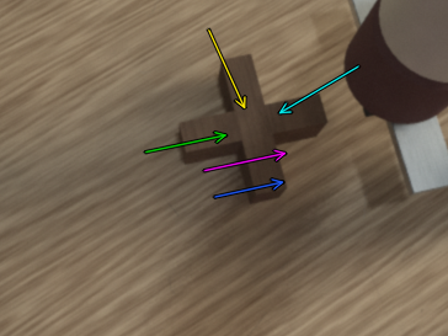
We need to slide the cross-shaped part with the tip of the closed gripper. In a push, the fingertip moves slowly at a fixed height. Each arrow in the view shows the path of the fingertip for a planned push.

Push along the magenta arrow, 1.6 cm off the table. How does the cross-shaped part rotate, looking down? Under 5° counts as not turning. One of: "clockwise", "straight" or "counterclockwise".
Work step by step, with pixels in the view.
The push goes from (204, 170) to (284, 153).
In the view, it goes mostly right.
The center of mass is at (250, 130).
The push's line passes below the center of mass.
Pushing right, below the center of mass, turns it counterclockwise.
Answer: counterclockwise
